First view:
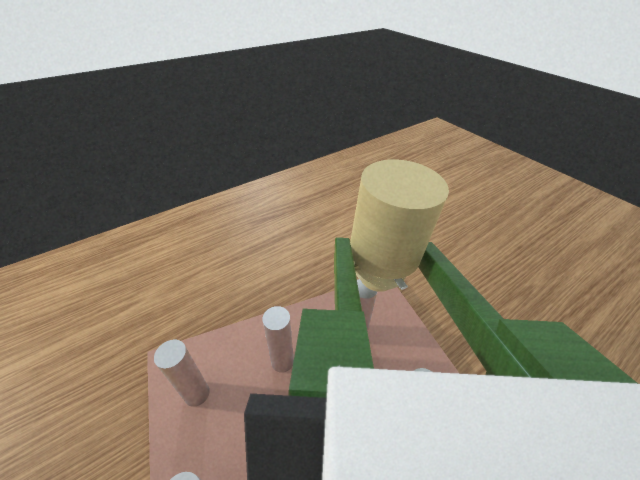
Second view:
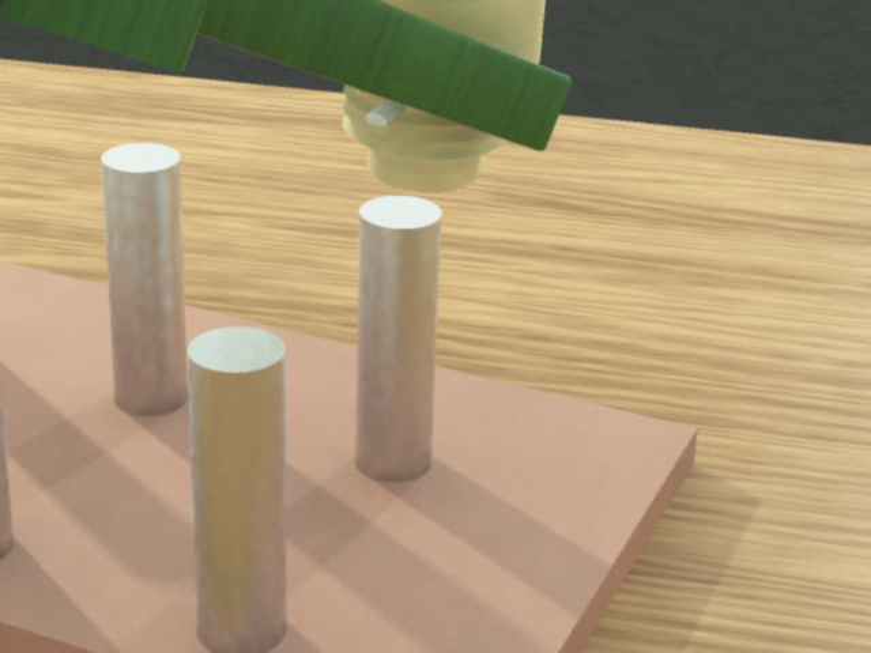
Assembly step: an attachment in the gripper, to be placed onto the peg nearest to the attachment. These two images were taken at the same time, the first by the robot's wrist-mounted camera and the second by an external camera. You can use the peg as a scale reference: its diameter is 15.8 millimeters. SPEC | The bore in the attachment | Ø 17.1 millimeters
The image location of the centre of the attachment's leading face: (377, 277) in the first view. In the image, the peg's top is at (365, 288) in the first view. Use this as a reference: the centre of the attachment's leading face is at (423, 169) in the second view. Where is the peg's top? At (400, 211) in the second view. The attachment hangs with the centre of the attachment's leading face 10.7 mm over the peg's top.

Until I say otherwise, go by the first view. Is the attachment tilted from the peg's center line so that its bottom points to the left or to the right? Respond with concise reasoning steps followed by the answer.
Bottom at (377, 277)
50 mm back along its center line: (395, 214)
If it were straight, that would be at (391, 213)
The difference has a component of 3.6 px to the right
At about 2.06 px/mm, that's 3.6 / 2.06 = 1.7 mm
Its tail end leans asin(1.7 / 50) = 2° that way, so its bottom points to the left
=> Left
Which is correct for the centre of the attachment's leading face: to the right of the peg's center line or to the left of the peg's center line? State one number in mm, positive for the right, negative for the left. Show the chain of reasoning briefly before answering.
Bottom at (377, 277), peg at (365, 288)
Gap along the axis ≈ 10.7 mm
Pushed straight on, it lands at (374, 288)
Its miss has a component of 9.4 px to the right
Scale that way ≈ 1.62 px/mm
Offset = 9.4 / 1.62 = 5.8 mm
=> 5.8
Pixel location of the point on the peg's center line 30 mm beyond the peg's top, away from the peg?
(371, 255)
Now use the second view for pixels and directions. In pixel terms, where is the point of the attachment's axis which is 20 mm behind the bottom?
(429, 68)
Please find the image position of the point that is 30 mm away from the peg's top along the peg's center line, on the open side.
(404, 61)
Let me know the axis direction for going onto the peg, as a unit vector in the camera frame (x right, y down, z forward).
[-0.04, 0.89, 0.46]
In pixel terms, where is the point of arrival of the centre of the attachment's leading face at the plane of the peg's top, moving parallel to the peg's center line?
(421, 221)
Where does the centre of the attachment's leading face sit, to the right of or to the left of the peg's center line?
Right
